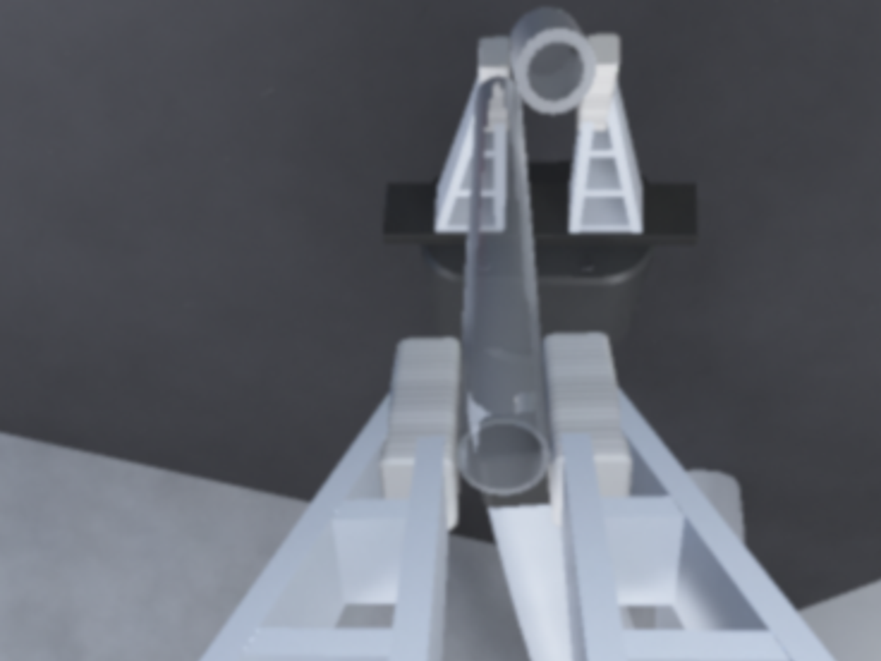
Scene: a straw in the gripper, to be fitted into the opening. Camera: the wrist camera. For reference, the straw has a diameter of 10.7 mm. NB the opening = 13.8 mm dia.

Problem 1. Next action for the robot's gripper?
Tilt the straw's rear end 2.9° up in the image, pivoting on its leading end. Move the straw 14 mm right and 4 mm up in the image. Then guide it straight in.
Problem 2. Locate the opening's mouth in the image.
[555, 71]
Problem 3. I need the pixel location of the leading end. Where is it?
[497, 99]
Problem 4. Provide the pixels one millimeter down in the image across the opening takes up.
4.4
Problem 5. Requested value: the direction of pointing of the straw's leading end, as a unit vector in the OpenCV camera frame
[0.09, -0.59, 0.80]
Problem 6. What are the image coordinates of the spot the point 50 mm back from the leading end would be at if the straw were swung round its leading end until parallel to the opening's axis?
[507, 159]
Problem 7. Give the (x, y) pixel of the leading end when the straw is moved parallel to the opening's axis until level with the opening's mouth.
[495, 87]
